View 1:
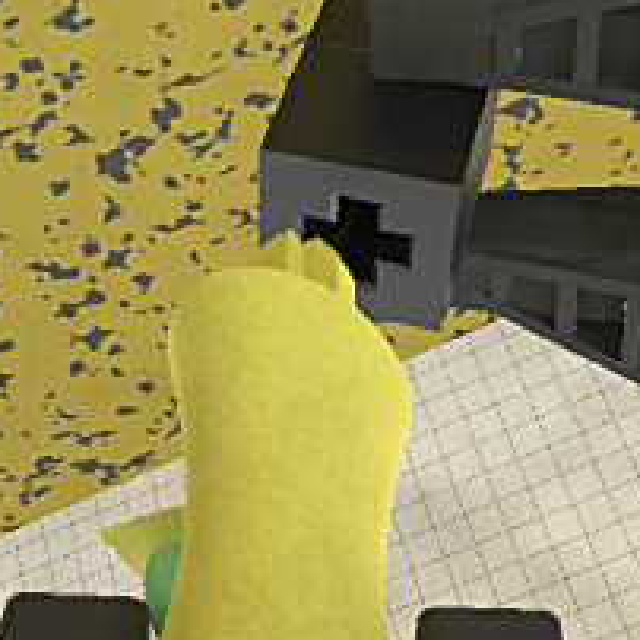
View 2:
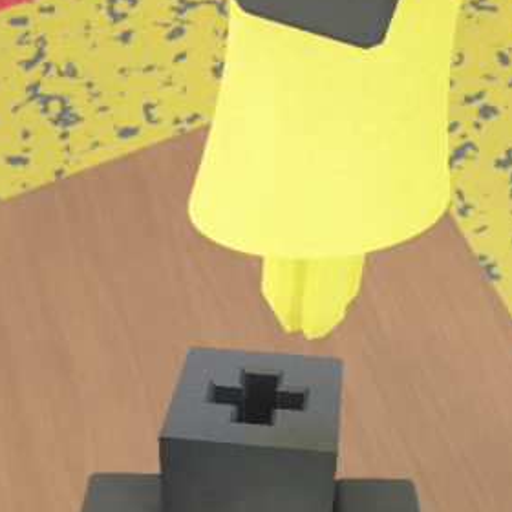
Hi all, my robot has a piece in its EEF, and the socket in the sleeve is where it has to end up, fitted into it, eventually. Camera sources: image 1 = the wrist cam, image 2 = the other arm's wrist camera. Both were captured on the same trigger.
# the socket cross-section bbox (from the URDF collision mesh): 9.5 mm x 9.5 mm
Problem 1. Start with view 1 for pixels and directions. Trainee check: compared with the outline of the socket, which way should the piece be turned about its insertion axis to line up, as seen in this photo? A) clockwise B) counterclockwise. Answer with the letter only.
A
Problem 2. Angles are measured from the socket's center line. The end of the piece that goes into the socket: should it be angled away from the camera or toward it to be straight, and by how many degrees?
Toward the camera, 6.0°
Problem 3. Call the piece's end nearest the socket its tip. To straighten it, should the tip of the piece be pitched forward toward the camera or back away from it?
The tip should be pitched forward toward the camera.
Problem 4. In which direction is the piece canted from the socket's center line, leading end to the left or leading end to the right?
Left
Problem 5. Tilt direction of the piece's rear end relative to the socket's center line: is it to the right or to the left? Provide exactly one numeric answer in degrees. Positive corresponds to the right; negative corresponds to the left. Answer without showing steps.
12.4
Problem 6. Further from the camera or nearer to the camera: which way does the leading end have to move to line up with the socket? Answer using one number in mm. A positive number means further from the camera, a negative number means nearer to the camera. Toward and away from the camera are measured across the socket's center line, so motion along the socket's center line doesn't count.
3.6
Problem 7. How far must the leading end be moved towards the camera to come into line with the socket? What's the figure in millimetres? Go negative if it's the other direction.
-3.6
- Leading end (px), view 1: [296, 254]
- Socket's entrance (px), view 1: [353, 244]
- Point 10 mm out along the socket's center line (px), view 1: [326, 323]
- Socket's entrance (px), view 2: [257, 394]
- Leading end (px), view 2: [306, 321]
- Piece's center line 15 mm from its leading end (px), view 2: [322, 196]
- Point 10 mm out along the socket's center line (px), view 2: [260, 309]
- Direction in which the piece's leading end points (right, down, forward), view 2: [-0.06, 0.67, 0.74]
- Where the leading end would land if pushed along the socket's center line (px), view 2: [302, 380]
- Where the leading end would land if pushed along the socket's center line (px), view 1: [318, 198]
